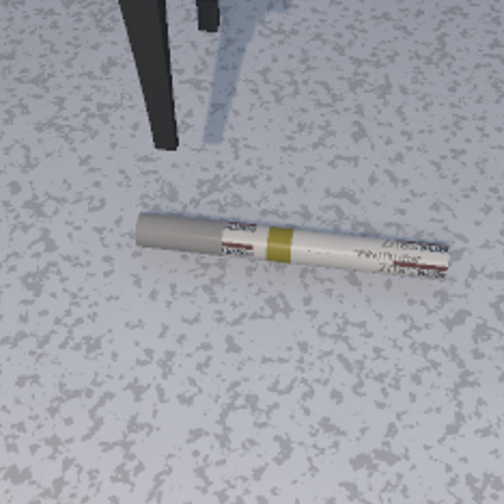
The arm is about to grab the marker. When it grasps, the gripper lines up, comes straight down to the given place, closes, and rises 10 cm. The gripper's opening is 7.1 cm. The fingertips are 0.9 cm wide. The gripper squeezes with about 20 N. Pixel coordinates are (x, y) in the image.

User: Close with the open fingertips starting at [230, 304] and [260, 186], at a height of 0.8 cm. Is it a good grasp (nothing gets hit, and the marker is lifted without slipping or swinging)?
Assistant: Yes.
